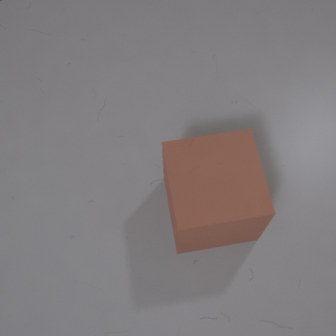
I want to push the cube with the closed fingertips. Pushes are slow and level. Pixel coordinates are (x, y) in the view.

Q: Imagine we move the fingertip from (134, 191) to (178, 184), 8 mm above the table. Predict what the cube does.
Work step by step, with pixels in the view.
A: In the view, it goes mostly right.
The center of mass is at (212, 194). Projected to the push's height, it's at (210, 204).
The push's line passes above the center of mass.
Pushing right, above the center of mass, turns it clockwise.
Answer: It slides, and turns clockwise by about 25° (seen from above).
